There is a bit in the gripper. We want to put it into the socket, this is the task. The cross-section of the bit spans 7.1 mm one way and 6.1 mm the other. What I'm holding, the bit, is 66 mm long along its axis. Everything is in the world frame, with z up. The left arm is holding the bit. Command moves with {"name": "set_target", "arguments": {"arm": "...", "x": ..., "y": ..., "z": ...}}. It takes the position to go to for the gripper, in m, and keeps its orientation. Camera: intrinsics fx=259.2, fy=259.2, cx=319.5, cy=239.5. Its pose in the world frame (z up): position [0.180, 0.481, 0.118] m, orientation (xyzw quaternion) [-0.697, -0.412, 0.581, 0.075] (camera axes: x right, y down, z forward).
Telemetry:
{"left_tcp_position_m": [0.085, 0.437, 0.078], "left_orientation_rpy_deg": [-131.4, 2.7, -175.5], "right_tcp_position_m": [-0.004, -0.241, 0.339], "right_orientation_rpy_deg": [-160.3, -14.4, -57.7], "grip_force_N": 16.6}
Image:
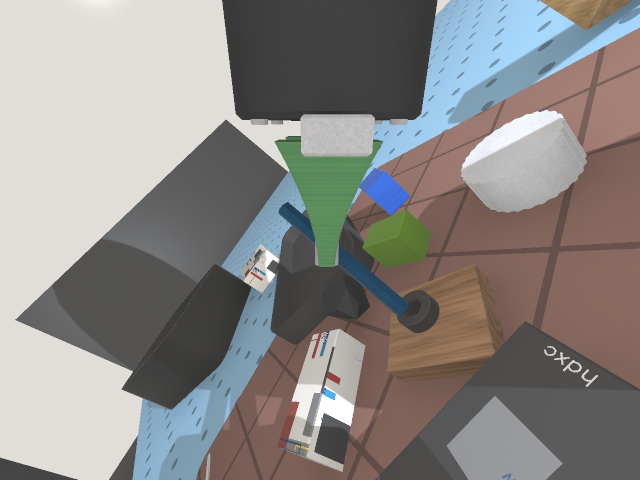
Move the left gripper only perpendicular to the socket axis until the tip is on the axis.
{"name": "set_target", "arguments": {"arm": "left", "x": 0.083, "y": 0.440, "z": 0.078}}
